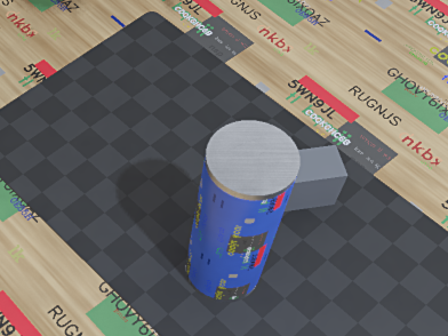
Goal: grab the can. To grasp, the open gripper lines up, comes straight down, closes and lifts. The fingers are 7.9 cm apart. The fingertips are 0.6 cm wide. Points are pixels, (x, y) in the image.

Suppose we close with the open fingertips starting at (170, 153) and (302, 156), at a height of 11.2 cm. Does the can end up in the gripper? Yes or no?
No
